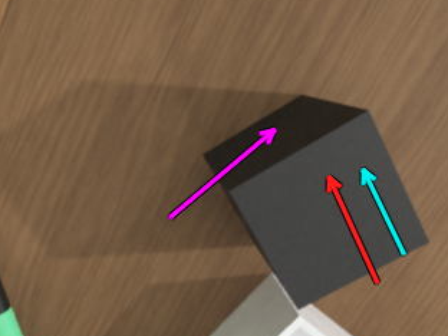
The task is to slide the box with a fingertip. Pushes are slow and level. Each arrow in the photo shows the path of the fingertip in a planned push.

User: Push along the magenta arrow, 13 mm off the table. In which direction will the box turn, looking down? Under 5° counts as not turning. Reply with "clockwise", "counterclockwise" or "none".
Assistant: clockwise
